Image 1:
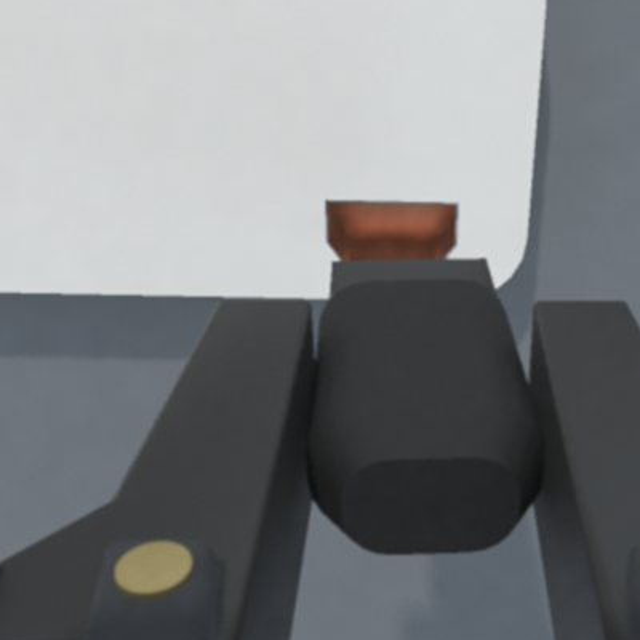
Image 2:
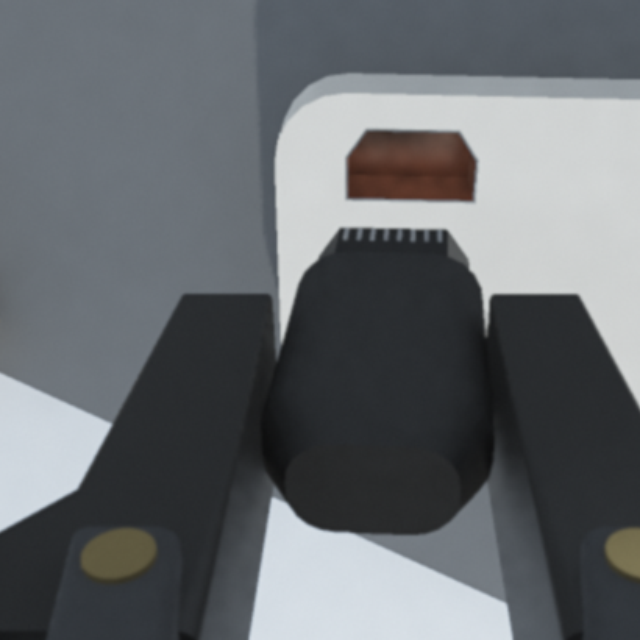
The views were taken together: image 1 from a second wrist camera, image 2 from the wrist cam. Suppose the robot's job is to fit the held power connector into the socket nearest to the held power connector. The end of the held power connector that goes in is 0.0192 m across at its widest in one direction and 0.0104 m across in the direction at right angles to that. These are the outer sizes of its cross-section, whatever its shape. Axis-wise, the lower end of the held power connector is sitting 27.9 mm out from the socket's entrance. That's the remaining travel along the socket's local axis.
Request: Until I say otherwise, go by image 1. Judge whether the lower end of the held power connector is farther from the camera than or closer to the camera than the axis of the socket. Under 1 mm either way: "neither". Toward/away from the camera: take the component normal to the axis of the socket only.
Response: Closer

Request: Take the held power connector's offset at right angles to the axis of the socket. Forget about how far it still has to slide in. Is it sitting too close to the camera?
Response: Yes

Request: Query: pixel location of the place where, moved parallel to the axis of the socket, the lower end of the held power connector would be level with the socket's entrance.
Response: (411, 215)

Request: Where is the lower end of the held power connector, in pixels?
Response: (409, 296)

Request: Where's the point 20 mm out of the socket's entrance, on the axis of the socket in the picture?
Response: (387, 293)

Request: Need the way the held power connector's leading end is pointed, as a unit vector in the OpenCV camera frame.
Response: [-0.05, -0.46, 0.89]

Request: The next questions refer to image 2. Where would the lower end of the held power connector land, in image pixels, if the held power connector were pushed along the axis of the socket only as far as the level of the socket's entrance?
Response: (391, 187)

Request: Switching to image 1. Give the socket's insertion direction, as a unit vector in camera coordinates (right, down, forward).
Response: [0.00, -0.49, 0.87]

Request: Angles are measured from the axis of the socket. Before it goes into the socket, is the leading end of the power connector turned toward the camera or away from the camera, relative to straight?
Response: away

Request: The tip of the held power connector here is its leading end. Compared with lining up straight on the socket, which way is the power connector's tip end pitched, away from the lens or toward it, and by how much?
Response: Away from the lens, 2.2°

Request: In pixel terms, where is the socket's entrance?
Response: (391, 236)

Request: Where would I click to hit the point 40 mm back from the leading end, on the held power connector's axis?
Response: (428, 478)

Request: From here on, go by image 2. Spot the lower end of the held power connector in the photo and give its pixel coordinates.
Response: (393, 264)

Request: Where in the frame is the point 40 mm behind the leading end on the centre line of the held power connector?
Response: (375, 460)

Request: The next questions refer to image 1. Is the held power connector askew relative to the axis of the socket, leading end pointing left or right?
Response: Left

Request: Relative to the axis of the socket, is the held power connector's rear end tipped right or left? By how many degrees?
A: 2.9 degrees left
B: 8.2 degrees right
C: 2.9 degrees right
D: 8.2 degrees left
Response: C

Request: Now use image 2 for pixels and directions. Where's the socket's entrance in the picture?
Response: (411, 166)
